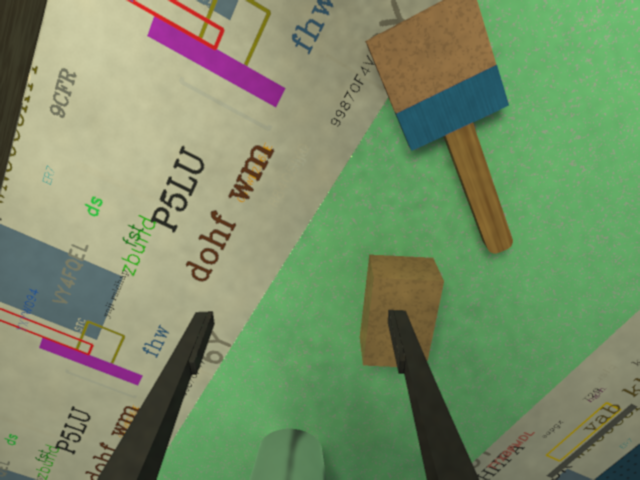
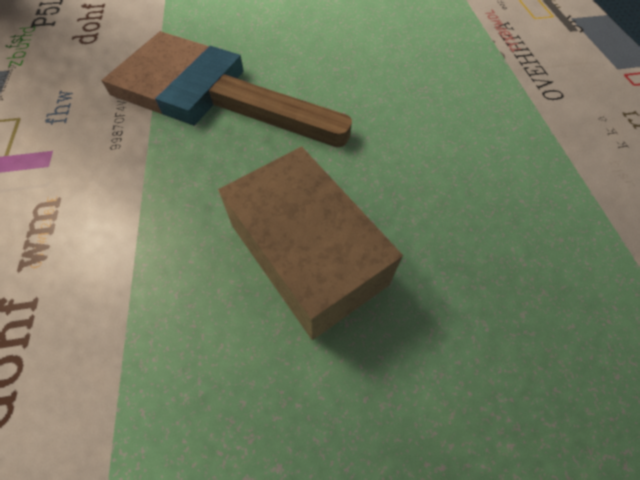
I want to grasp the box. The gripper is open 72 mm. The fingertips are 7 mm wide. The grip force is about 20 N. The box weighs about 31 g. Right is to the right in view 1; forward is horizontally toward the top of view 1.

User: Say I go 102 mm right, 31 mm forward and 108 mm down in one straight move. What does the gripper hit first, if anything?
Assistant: Nothing
